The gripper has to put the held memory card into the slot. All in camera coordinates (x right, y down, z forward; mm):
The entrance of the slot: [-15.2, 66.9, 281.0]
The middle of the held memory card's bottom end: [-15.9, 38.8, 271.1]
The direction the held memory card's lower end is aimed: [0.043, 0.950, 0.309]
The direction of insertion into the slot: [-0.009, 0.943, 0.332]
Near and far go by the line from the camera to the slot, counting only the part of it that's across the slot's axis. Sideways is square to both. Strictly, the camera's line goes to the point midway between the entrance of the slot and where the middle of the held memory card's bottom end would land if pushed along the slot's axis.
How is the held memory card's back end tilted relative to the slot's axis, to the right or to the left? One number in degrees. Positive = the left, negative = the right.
3
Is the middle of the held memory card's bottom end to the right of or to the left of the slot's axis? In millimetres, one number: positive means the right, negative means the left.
-1.0
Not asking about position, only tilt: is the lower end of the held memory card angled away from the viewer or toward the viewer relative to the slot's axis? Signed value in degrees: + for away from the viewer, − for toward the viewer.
-2
